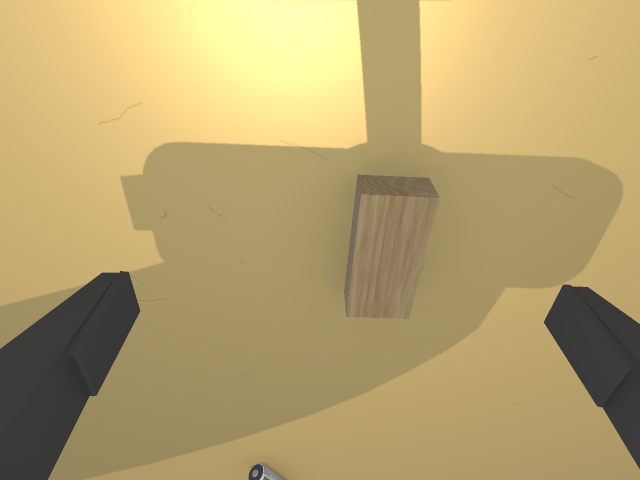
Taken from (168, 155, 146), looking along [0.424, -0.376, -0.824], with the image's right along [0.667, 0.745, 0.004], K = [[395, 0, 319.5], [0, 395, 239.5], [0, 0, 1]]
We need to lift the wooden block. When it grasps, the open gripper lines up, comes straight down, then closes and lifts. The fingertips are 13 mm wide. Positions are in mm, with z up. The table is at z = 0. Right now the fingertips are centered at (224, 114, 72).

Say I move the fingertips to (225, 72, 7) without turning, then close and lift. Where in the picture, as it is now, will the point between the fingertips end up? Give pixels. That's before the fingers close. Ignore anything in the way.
(262, 244)

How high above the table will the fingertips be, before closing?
7 mm

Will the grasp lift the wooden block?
No
